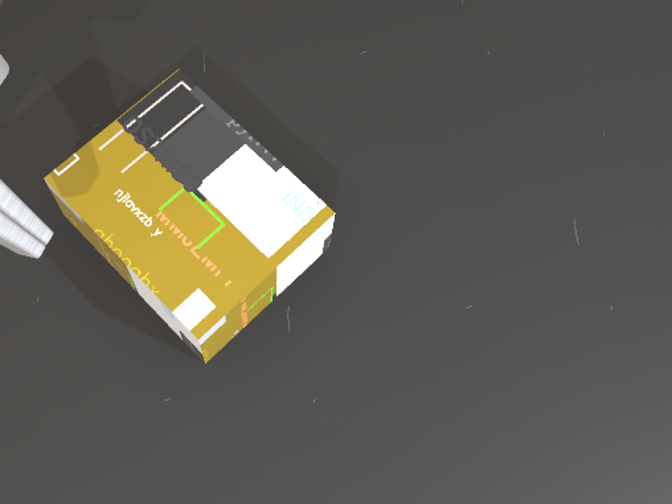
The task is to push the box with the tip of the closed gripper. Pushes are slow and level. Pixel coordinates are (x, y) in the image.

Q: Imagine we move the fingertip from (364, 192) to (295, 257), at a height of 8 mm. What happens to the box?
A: It slides, and turns clockwise by about 20° (seen from above).
